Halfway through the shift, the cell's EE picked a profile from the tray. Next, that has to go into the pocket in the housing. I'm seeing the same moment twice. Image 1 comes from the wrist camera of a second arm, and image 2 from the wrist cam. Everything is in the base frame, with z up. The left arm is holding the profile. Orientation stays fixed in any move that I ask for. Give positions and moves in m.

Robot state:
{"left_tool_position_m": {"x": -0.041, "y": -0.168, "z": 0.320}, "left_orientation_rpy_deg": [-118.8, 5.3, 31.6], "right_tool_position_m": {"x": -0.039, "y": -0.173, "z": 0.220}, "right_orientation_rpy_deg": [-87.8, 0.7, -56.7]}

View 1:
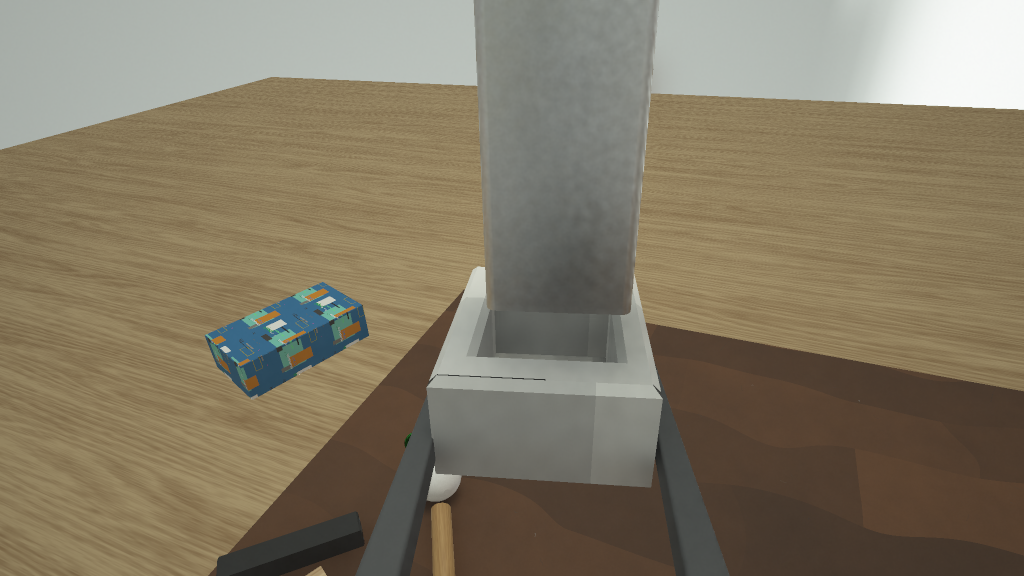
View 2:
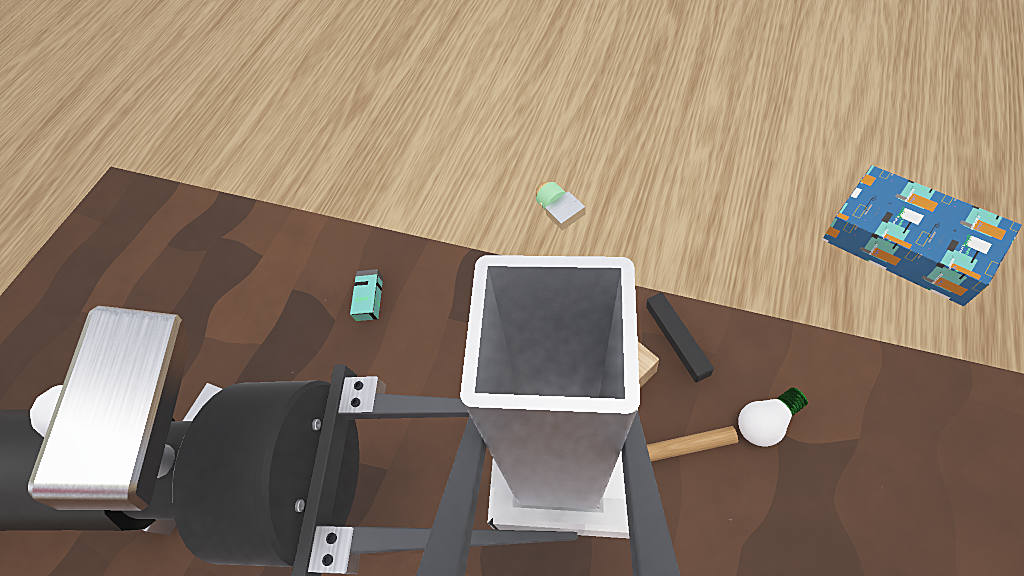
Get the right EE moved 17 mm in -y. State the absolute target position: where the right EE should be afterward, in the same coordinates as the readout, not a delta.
{"x": -0.039, "y": -0.190, "z": 0.220}
